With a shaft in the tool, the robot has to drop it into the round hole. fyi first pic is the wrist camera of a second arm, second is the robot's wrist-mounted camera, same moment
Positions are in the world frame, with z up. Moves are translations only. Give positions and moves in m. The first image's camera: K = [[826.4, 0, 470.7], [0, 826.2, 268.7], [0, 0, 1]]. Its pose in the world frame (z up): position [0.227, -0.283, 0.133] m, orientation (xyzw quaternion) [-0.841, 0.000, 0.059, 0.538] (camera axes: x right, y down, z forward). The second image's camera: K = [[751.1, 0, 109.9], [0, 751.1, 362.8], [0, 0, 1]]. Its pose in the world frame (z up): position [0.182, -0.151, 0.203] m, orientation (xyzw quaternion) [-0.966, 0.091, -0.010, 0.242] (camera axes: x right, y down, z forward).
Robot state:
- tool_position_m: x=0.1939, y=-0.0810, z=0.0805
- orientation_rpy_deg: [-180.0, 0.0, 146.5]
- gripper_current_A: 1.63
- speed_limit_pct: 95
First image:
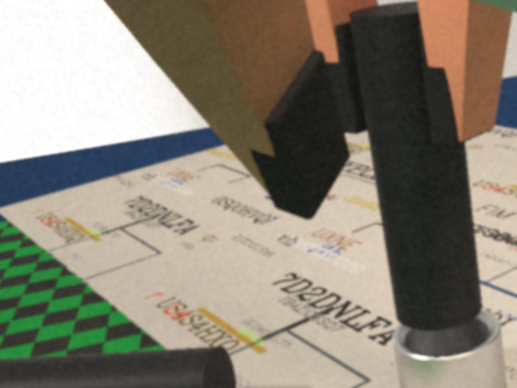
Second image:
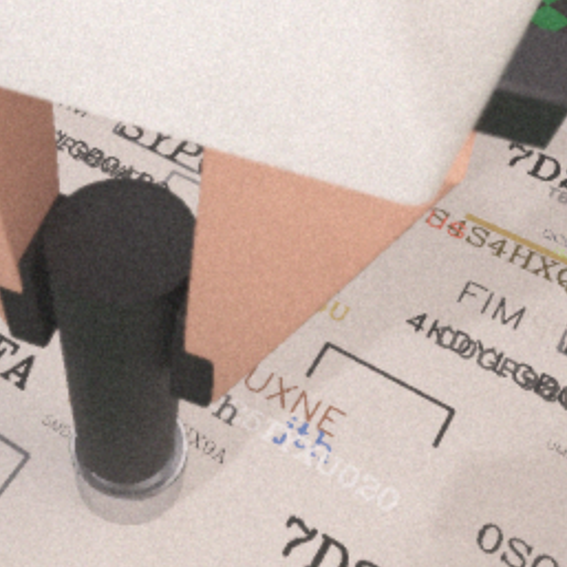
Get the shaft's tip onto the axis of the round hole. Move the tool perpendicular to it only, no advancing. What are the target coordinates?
x=0.1950, y=-0.0797, z=0.0805
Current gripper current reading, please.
1.63 A
